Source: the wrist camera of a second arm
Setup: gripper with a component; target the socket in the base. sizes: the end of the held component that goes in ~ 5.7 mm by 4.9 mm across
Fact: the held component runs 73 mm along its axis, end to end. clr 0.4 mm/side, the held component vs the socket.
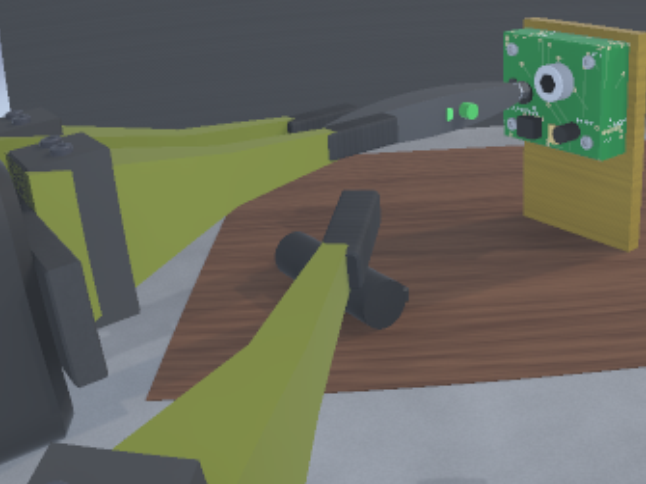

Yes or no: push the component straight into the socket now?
Yes. It's lined up and straight, so guide it straight in.
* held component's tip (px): (524, 89)
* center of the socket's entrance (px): (547, 83)
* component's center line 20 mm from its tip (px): (478, 100)
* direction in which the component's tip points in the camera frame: [0.70, -0.27, 0.66]
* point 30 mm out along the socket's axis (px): (481, 99)
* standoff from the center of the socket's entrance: 11 mm
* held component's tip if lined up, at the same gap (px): (524, 89)
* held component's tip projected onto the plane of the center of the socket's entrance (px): (547, 83)
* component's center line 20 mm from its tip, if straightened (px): (478, 100)
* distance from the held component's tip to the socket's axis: 0 mm
